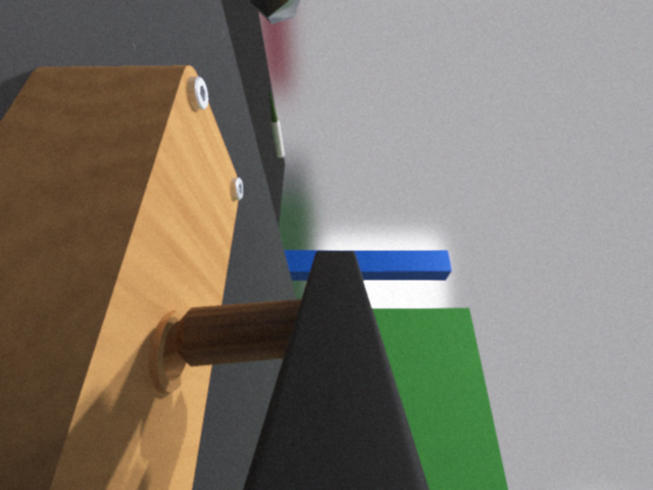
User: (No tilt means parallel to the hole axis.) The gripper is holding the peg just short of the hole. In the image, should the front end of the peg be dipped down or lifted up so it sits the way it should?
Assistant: up
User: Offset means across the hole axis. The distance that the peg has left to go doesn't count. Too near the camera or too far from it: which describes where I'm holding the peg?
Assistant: Too near the camera.
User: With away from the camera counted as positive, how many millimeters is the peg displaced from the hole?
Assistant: -3.2 mm
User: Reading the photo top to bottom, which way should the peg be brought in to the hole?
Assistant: Toward the bottom
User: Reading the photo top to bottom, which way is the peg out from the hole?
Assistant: Toward the top
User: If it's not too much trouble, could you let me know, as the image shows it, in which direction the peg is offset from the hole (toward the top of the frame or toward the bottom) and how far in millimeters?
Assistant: Toward the top of the frame, 2.2 mm
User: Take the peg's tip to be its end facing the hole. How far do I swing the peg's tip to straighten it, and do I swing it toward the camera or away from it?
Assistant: 5°, away from the camera
